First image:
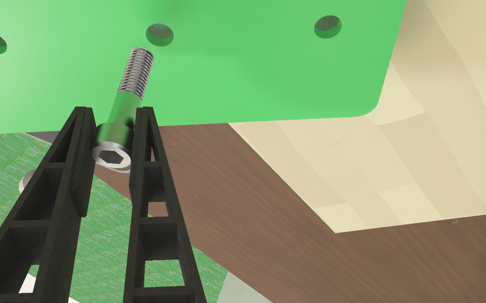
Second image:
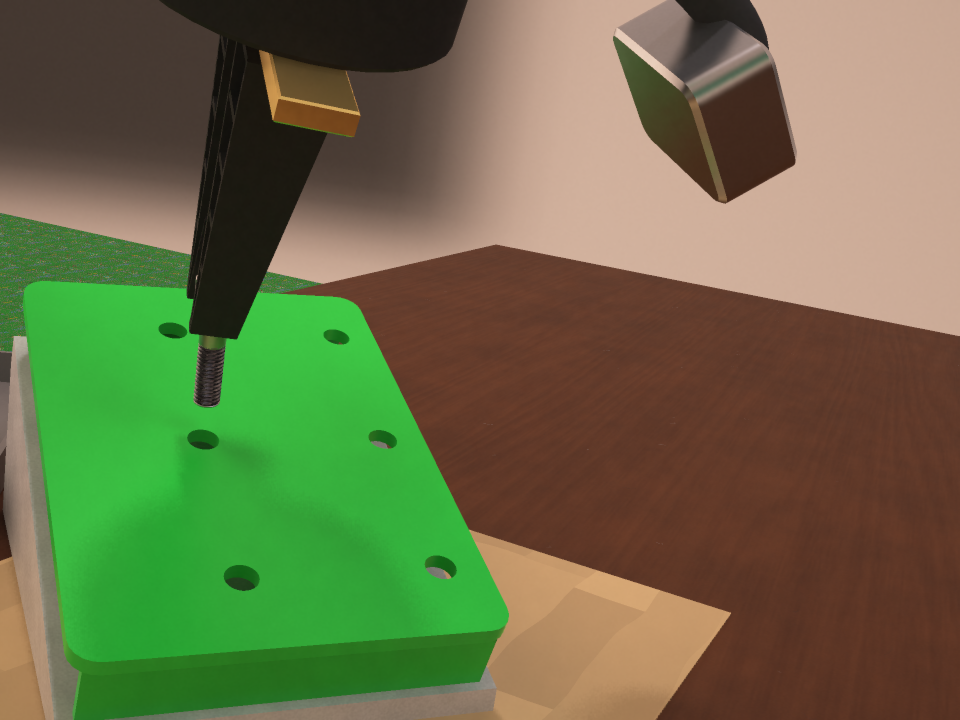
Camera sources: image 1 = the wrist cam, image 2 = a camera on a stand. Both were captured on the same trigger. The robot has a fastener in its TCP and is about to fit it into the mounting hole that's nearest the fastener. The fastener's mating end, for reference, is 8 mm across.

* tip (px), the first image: (142, 55)
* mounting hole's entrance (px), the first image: (159, 35)
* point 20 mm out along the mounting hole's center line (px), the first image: (154, 74)
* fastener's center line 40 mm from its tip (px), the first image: (111, 155)
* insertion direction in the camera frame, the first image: [-0.03, -0.77, 0.63]
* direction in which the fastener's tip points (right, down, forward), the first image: [0.08, -0.81, 0.58]
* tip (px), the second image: (206, 401)
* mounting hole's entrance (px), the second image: (203, 439)
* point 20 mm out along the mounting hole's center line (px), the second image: (214, 385)
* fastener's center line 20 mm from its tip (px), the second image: (212, 342)
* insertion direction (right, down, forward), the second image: [-0.28, 0.81, 0.51]
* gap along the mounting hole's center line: 11 mm
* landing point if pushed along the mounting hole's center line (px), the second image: (200, 429)
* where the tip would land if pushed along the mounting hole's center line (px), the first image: (146, 35)
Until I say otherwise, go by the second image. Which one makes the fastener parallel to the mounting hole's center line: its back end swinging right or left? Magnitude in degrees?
right, 5 degrees
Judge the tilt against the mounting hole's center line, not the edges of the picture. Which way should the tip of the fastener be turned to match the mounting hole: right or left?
Left
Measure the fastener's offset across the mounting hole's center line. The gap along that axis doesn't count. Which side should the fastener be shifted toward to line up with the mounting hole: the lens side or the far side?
the lens side
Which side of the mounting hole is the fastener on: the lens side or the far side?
the far side
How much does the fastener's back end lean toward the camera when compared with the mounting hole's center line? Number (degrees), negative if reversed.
-6
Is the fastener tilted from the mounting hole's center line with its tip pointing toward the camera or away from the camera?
toward
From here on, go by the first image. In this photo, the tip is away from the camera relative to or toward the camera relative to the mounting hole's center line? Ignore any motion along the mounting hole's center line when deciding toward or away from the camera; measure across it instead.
away
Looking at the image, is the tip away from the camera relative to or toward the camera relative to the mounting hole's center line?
away
